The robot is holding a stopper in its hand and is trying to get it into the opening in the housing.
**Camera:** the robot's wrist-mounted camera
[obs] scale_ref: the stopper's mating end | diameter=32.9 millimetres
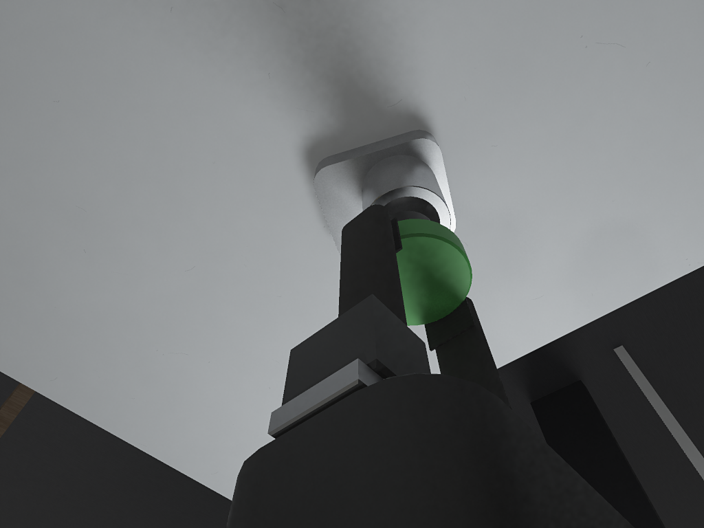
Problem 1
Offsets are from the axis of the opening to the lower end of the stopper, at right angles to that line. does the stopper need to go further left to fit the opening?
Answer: no

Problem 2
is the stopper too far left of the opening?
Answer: yes

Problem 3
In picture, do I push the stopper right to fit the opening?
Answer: Yes

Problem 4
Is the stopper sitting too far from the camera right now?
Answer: No

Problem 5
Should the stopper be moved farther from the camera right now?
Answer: Yes
